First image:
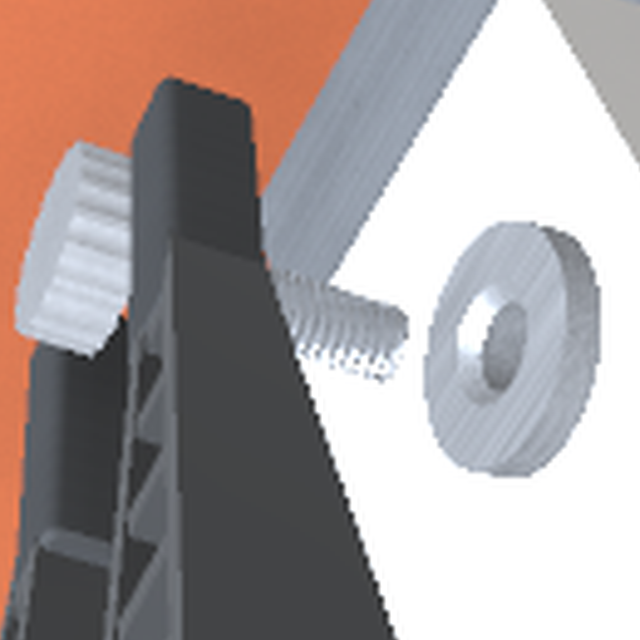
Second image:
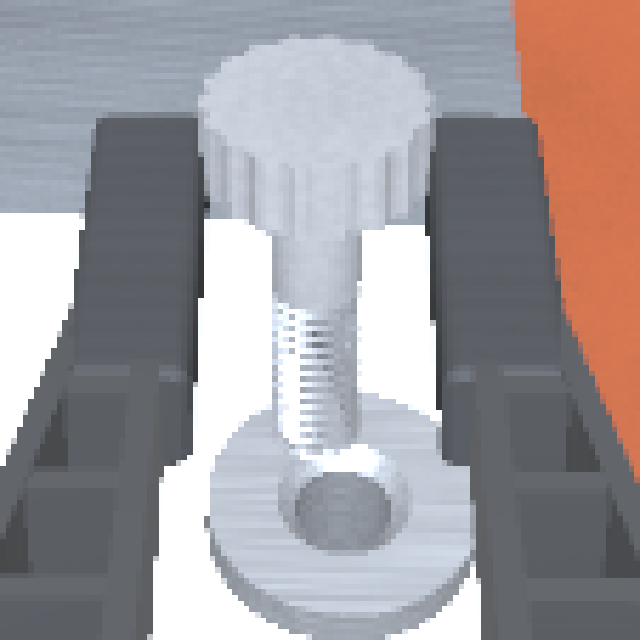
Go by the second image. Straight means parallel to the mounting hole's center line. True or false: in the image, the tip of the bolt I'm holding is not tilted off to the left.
True
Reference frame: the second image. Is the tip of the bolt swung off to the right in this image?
Yes.
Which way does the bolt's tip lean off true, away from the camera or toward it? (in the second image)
Toward
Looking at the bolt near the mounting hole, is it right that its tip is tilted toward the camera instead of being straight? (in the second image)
Yes
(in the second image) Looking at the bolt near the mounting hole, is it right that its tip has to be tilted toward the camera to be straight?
No
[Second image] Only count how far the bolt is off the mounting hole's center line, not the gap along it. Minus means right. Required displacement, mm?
-2.2 mm
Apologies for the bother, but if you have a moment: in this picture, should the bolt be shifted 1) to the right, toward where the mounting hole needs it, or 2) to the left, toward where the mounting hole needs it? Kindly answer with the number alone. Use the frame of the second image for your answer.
1
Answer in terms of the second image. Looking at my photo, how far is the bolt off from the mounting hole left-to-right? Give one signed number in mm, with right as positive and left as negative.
-2.2 mm
